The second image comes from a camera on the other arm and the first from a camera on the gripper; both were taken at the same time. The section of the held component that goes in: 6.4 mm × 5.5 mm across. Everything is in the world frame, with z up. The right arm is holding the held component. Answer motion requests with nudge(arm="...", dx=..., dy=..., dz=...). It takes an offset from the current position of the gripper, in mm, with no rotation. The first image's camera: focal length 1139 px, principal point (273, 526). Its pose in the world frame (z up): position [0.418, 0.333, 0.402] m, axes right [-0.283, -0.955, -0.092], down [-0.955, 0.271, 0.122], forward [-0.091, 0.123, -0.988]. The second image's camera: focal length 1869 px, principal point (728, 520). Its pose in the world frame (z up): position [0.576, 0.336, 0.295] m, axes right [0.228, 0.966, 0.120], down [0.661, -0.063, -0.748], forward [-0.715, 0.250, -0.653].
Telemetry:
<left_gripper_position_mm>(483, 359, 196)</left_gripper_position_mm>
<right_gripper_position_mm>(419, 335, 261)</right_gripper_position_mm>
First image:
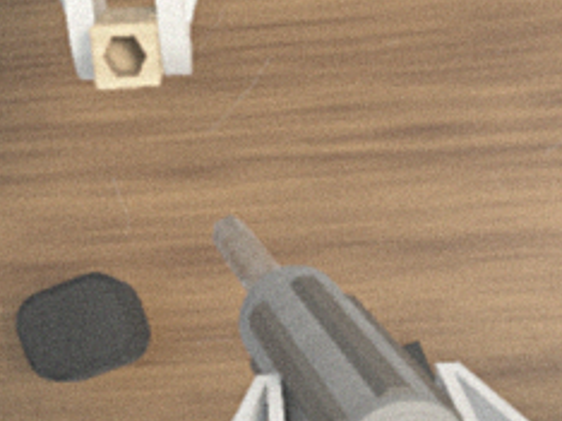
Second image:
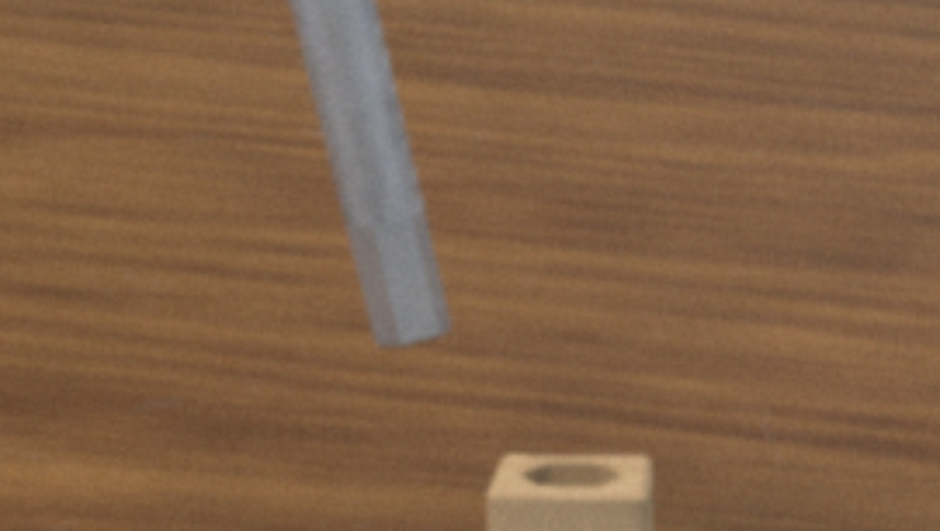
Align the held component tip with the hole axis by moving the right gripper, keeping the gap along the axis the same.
nudge(arm="right", dx=29, dy=7, dz=13)

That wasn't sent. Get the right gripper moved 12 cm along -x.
nudge(arm="right", dx=-120, dy=0, dz=0)
